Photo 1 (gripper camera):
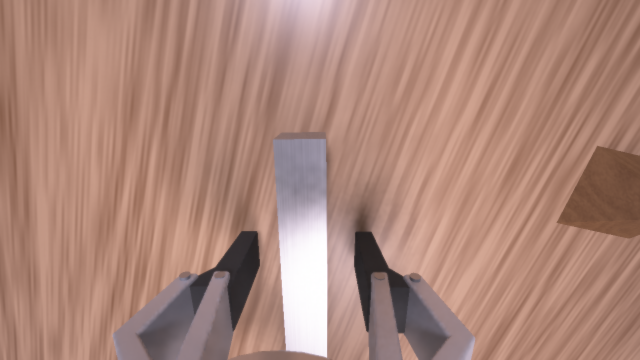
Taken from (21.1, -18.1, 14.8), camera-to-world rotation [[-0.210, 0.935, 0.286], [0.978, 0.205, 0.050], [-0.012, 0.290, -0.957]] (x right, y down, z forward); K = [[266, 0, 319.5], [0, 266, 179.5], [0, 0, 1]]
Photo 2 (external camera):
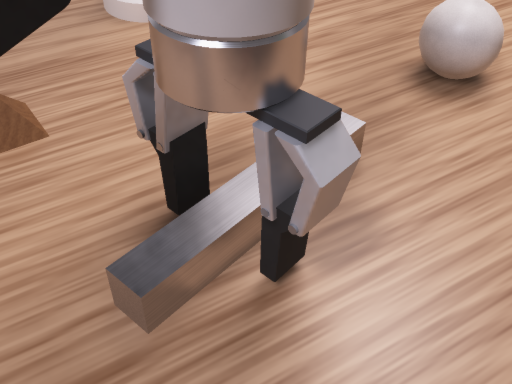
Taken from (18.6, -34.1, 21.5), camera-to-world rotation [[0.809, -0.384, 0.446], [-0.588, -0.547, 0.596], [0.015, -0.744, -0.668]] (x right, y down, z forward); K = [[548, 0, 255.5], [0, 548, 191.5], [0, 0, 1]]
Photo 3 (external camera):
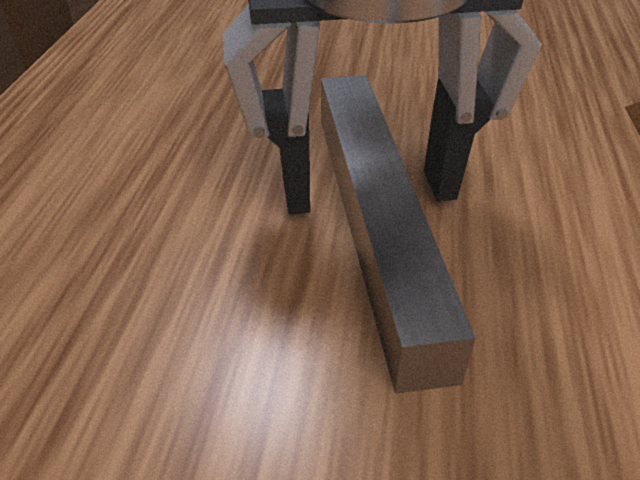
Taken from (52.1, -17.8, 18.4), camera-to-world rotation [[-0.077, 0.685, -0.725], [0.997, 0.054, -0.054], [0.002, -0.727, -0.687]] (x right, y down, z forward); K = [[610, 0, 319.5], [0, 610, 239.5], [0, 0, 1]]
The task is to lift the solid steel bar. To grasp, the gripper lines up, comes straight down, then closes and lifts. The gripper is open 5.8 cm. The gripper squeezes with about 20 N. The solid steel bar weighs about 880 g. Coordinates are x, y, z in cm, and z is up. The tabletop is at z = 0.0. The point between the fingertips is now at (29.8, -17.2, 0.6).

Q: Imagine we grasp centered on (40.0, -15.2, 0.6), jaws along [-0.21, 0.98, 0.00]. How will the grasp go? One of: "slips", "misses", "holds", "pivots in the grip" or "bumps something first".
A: pivots in the grip
